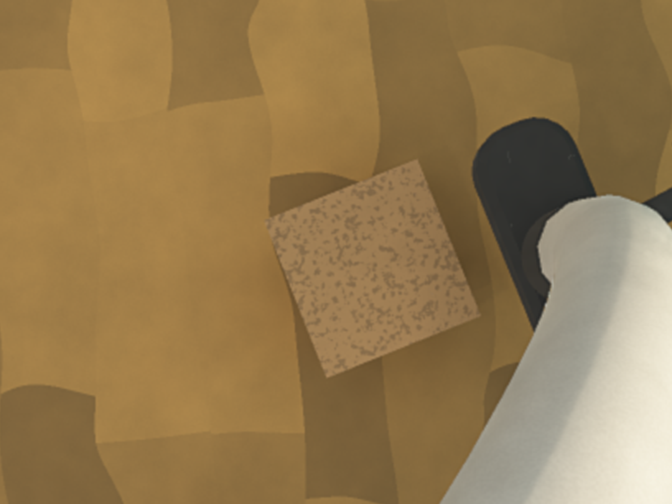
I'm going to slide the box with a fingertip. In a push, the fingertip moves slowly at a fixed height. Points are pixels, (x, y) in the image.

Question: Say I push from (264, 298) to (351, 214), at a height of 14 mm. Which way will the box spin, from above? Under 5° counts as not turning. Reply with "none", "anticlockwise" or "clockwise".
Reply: clockwise
